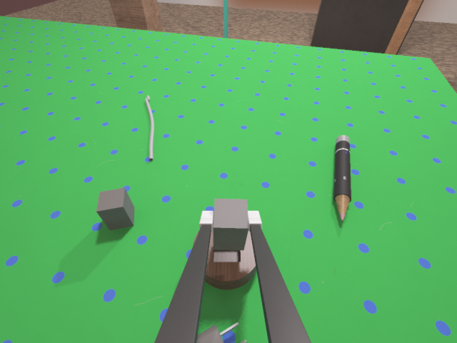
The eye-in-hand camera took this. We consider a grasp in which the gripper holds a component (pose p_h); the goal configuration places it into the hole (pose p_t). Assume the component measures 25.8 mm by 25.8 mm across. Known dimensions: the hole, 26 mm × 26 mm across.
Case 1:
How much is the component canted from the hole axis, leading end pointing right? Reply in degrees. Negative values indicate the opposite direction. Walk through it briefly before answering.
Leading end at [228, 236]
30 mm back along its center line: [230, 217]
If it were straight, that would be at [228, 217]
The difference has a component of 1.8 px right
At about 1.28 px/mm, that's 1.8 / 1.28 = 1.4 mm
Its top leans asin(1.4 / 30) = 3° that way, so its leading end points left
Answer: -3

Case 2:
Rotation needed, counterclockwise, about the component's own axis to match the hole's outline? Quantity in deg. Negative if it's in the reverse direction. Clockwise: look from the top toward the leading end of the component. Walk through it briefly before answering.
Across its leading end, its midline runs from [213, 235] to [243, 236]
Matched to the hole, that would run from [213, 235] to [243, 236]
So it's rolled about 0°
Answer: 0
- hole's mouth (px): [226, 248]
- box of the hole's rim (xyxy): [212, 235, 240, 261]
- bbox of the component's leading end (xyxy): [213, 222, 243, 250]
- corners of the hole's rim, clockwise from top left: [213, 235], [239, 235], [240, 261], [212, 261]
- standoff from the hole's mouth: 23.5 mm
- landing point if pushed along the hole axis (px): [228, 248]
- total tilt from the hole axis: 3°
